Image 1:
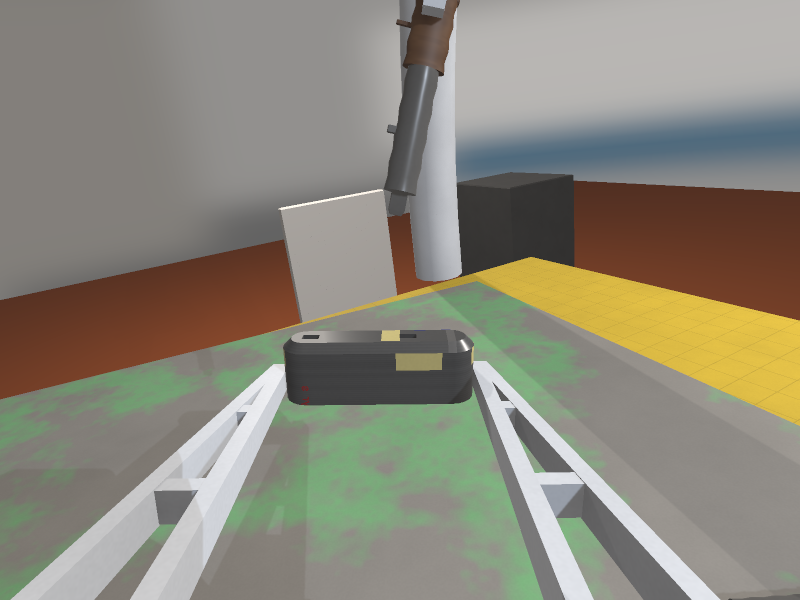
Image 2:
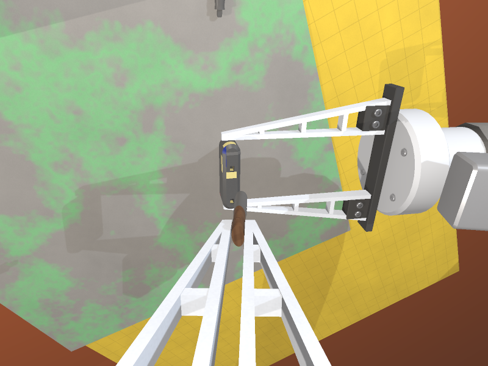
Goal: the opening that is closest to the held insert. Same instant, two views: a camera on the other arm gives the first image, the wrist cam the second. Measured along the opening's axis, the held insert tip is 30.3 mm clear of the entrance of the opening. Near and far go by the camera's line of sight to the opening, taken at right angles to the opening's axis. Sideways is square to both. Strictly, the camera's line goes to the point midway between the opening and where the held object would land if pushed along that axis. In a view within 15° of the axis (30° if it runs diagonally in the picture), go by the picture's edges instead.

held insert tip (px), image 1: [395, 215]
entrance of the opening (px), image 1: [408, 335]
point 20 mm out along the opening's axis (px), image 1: [407, 258]
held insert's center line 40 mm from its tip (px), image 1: [429, 39]
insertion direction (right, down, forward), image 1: [0.01, 0.95, 0.32]
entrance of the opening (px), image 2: [232, 169]
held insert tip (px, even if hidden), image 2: [241, 194]
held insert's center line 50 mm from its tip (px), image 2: [238, 229]
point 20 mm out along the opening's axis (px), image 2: [238, 182]
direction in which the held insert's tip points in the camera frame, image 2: [0.02, -0.26, 0.97]
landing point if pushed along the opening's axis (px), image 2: [231, 172]
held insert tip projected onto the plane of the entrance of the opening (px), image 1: [397, 335]

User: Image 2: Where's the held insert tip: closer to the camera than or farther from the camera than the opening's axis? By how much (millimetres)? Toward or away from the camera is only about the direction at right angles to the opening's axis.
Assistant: farther, 2.4 mm

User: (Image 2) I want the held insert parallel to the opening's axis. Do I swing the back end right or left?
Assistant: right

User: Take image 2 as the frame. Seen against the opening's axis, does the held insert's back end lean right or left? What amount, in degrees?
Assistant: left, 8°

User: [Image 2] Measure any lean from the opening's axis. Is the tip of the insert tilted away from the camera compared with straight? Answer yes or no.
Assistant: yes

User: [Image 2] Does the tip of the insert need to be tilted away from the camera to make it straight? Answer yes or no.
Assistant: no

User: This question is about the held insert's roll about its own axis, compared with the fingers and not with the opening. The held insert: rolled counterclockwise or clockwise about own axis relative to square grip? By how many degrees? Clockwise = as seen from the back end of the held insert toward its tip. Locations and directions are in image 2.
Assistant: Unclear from this view: somewhere between 9° clockwise and 22° counterclockwise. I'd look again from closer, or from another side.

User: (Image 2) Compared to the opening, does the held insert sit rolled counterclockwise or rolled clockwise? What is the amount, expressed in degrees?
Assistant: Unclear from this view: somewhere between 21° clockwise and 10° counterclockwise. A closer look or another angle would help.

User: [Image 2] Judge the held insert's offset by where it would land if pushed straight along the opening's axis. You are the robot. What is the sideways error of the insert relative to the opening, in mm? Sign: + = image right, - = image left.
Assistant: -1.2 mm
